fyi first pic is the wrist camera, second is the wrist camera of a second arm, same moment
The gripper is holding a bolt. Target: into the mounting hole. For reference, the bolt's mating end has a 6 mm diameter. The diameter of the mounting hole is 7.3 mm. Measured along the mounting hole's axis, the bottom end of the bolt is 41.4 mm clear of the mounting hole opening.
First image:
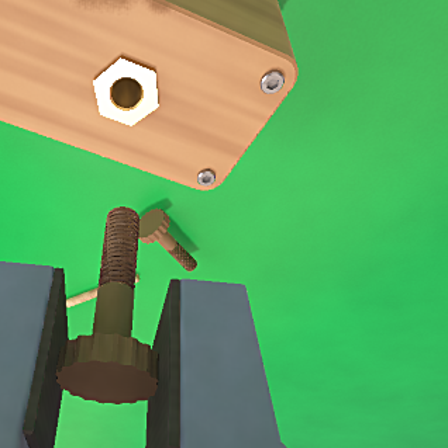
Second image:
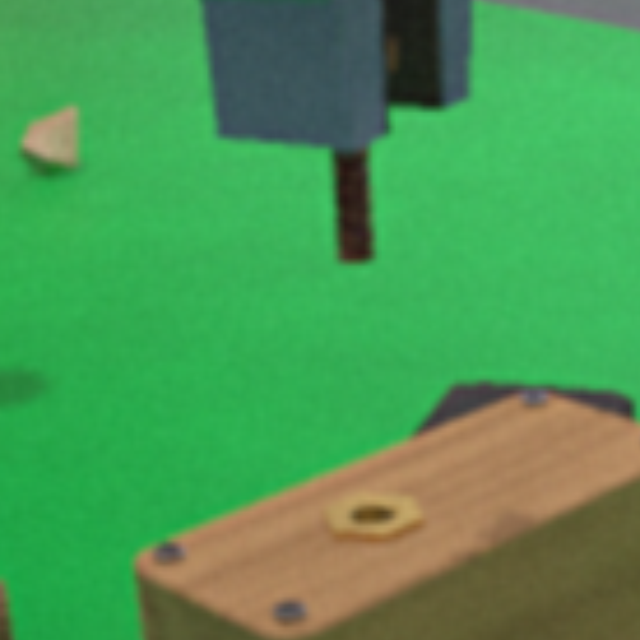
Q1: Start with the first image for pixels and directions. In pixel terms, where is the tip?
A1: (123,218)
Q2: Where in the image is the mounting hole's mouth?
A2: (126,94)
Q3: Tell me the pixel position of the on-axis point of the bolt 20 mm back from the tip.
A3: (114,311)
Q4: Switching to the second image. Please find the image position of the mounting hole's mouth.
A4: (372,512)
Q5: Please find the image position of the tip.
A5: (356,259)
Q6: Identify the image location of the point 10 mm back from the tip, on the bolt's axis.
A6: (352,192)
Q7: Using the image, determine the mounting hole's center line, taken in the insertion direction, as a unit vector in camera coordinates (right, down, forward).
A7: [-0.01, 0.92, 0.39]
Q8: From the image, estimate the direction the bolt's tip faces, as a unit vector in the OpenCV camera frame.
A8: [0.00, 0.92, 0.39]
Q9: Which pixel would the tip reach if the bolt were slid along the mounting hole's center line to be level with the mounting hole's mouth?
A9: (370,519)
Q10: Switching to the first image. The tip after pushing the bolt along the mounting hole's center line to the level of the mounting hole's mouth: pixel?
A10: (135,91)
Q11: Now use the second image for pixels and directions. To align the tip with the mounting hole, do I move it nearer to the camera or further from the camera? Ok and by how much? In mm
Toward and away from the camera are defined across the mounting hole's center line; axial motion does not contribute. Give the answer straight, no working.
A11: further, 2.2 mm
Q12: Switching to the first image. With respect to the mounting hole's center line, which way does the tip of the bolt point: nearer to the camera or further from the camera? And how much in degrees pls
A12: nearer, 1 deg
